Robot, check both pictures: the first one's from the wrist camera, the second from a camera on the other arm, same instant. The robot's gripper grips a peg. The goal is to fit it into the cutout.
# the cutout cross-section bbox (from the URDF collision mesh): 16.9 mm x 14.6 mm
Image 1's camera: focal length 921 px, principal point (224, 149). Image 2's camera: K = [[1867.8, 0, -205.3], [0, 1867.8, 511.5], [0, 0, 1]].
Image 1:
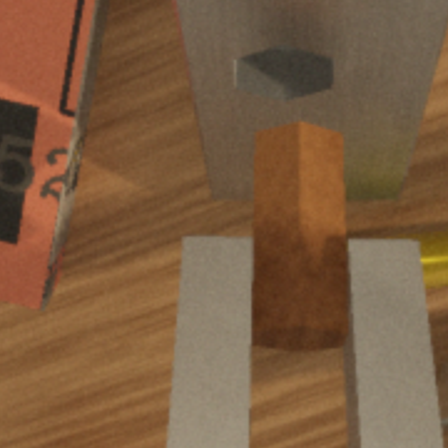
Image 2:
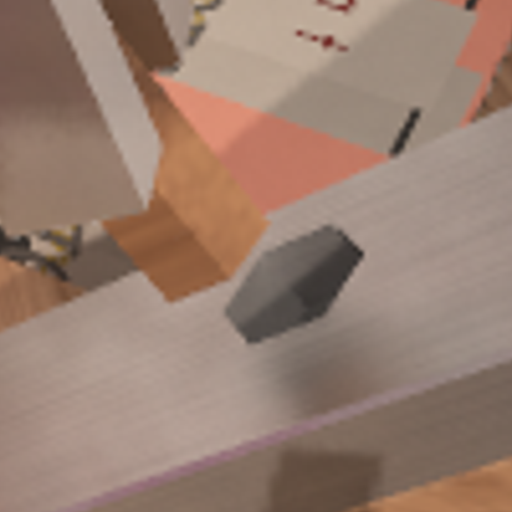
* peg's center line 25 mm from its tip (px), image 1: (298, 309)
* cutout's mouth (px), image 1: (283, 74)
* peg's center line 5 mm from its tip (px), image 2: (181, 217)

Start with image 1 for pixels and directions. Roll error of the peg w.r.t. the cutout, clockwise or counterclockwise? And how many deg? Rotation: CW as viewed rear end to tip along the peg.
clockwise, 2.2°
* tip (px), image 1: (297, 143)
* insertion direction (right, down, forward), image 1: [0.03, -0.90, 0.43]

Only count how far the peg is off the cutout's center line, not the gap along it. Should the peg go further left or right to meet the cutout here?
left

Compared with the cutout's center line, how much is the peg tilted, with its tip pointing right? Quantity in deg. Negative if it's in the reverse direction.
0.0
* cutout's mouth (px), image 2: (291, 283)

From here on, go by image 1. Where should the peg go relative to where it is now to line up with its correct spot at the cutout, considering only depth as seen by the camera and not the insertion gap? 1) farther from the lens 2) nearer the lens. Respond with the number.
2

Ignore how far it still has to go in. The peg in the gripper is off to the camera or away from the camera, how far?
Away from the camera, 4 mm.
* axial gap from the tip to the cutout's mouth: 10 mm
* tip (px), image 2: (208, 249)
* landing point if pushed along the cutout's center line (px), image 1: (297, 87)
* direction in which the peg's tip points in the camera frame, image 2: [0.65, 0.60, 0.47]
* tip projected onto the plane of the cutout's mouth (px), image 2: (258, 309)
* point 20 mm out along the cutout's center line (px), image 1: (283, 199)
